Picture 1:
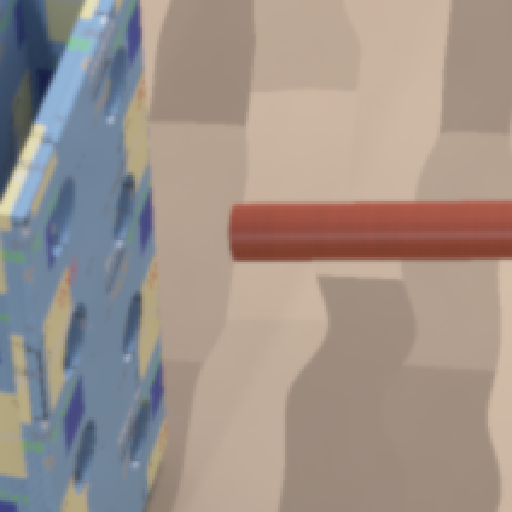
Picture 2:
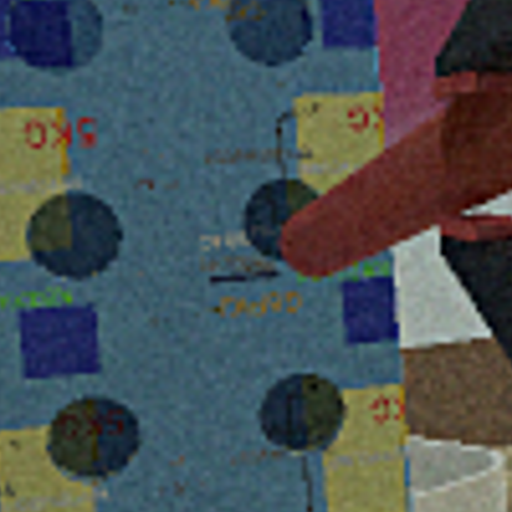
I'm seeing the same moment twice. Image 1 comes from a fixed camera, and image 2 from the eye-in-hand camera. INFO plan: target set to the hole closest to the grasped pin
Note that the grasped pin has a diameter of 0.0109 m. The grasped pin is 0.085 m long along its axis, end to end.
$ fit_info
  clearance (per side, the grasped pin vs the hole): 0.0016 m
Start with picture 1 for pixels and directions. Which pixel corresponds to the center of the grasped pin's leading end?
(236, 232)
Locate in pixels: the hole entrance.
(124, 209)
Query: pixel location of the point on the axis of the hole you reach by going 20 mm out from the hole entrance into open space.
(228, 228)
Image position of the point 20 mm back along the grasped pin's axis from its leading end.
(340, 231)
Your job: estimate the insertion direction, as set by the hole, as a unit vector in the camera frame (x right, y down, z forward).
[-0.98, -0.17, 0.14]
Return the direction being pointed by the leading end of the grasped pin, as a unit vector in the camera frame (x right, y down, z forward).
[-0.98, 0.01, 0.21]
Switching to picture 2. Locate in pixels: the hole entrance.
(286, 220)
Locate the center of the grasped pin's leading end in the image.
(315, 243)
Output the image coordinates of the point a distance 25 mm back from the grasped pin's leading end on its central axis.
(353, 221)
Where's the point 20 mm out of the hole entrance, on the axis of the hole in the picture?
(302, 225)
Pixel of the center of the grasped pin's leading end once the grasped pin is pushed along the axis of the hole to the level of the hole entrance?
(298, 236)
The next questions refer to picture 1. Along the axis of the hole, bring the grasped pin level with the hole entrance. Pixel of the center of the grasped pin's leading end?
(127, 213)
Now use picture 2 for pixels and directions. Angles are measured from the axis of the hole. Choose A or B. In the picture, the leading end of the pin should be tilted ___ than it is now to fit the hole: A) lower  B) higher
B
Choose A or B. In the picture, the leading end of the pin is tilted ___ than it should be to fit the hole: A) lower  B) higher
A
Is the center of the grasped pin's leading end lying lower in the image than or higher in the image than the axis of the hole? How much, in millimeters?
2.7 mm lower
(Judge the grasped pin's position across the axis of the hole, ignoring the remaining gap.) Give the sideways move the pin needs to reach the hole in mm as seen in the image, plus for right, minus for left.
-1.9 mm
